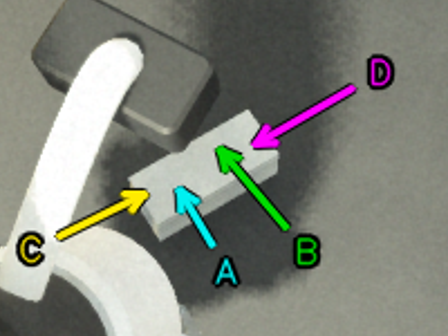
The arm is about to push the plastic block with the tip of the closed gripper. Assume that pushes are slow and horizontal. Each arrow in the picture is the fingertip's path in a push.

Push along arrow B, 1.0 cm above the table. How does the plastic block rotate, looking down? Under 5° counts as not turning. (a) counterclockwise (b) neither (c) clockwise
a
